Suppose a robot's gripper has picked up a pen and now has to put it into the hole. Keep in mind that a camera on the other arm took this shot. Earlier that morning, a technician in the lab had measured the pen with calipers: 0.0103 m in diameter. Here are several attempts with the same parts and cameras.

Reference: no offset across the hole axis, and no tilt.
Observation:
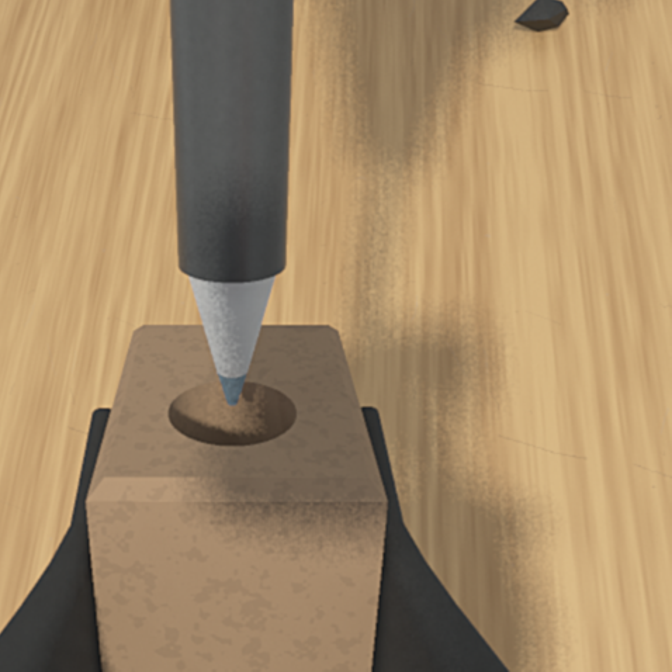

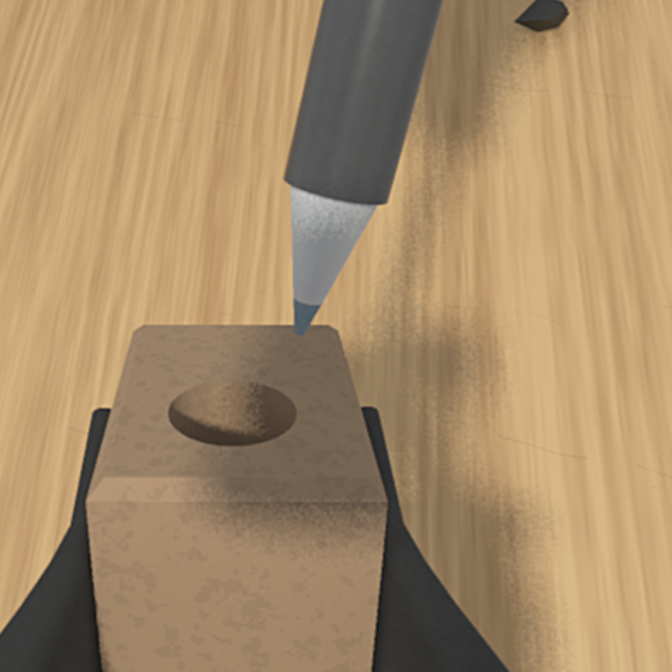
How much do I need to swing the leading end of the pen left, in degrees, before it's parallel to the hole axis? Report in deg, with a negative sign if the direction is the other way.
-11.2
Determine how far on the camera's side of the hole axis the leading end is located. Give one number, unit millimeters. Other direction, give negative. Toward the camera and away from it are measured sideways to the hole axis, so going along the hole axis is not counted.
-3.5
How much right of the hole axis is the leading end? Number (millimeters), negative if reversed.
6.7
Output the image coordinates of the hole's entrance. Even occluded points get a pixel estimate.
[232, 411]
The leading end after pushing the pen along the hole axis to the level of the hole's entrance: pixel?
[297, 395]

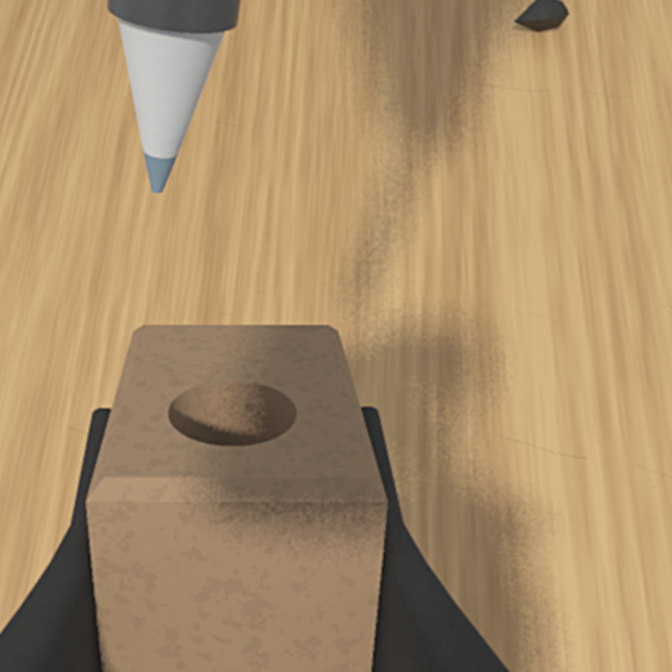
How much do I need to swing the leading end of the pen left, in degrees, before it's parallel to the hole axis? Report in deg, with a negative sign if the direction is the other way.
-7.4
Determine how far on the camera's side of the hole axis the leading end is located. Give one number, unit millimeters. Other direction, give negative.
0.8
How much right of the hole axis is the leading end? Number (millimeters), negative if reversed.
-6.7
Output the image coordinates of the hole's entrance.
[232, 411]
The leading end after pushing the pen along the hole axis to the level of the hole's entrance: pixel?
[166, 417]

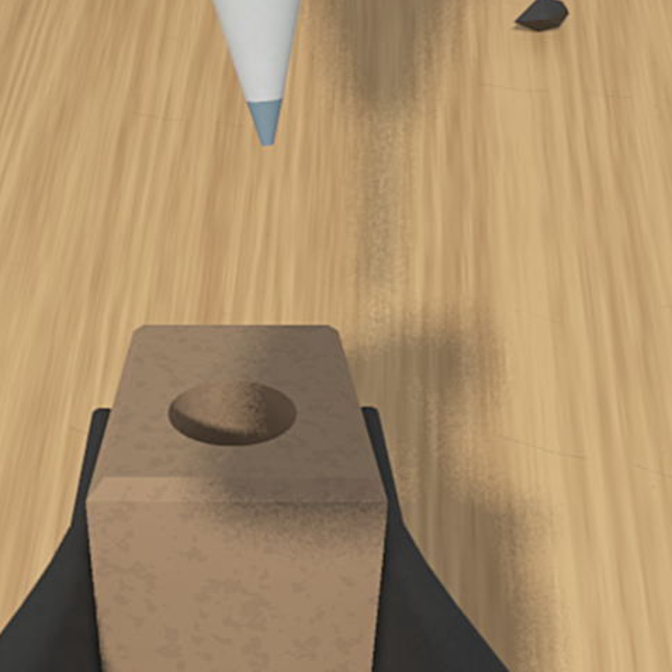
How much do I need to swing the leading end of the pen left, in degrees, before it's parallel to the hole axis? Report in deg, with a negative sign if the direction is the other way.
4.9
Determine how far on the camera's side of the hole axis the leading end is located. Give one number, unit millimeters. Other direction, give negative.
3.0
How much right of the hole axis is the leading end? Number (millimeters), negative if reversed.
3.1
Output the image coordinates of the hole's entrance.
[232, 411]
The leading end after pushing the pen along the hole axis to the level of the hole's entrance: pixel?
[262, 427]
